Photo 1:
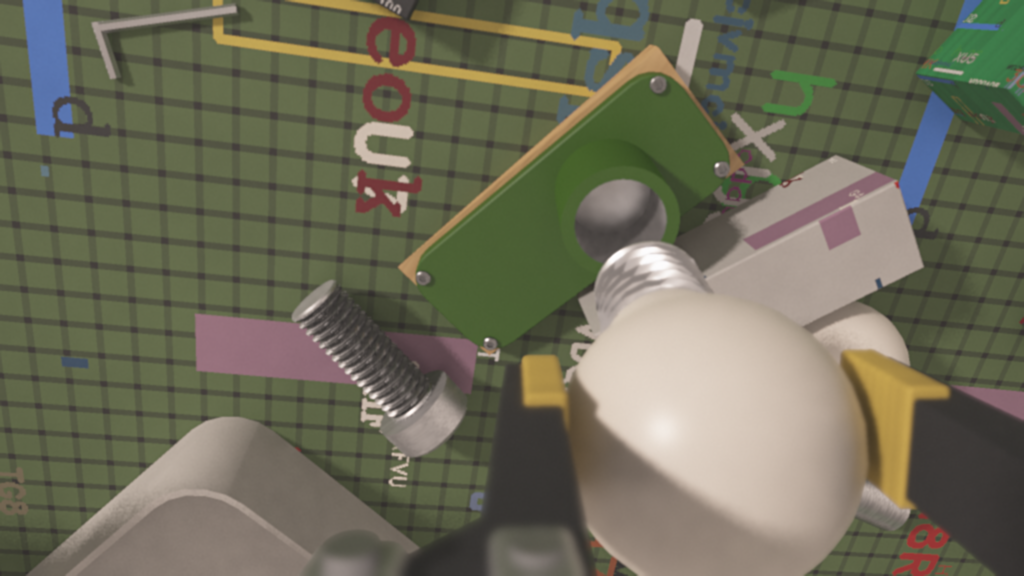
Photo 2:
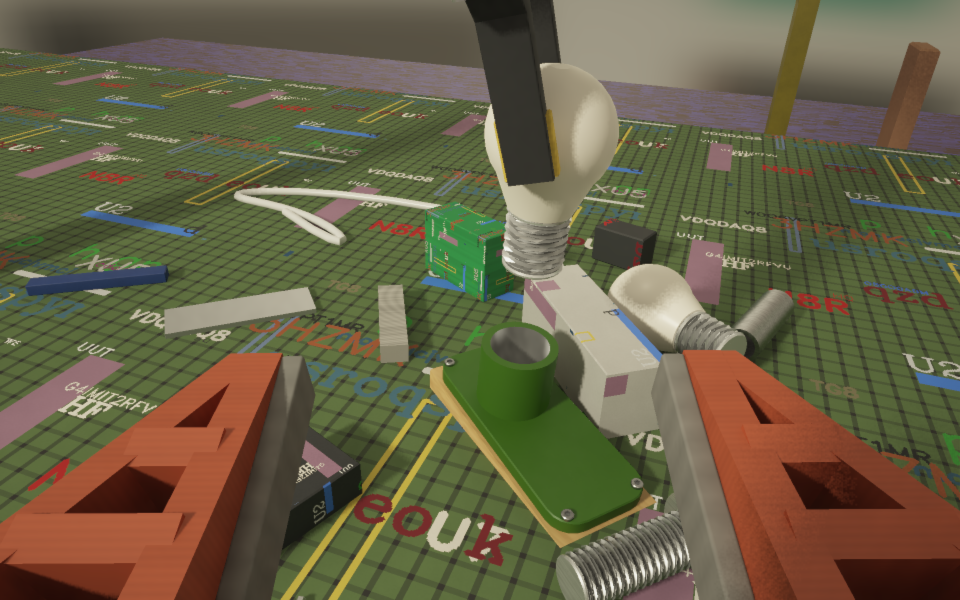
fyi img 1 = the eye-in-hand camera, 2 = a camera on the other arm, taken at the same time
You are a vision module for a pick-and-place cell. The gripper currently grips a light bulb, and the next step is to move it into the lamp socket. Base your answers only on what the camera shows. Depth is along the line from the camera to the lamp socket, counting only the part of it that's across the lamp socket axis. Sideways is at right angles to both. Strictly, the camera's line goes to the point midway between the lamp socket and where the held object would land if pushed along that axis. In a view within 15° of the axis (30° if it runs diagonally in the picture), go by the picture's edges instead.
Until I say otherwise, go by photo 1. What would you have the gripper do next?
It's lined up and straight, so push it straight in.
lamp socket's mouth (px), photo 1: (620, 223)
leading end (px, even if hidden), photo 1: (646, 288)
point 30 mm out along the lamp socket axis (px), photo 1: (637, 267)
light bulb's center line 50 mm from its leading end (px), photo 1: (696, 417)
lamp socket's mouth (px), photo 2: (520, 344)
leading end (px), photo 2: (531, 264)
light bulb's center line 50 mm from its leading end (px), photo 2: (548, 148)
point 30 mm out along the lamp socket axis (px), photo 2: (528, 288)
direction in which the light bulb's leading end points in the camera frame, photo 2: [-0.08, 0.82, 0.57]
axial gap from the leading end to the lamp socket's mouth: 0.042 m
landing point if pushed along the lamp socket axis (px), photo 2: (520, 344)
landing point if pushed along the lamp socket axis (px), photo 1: (620, 224)
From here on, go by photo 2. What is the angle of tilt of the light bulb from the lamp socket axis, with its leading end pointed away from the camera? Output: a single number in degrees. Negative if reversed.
0
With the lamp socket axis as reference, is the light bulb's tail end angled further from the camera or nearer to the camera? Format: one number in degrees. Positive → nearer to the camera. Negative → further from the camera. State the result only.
0
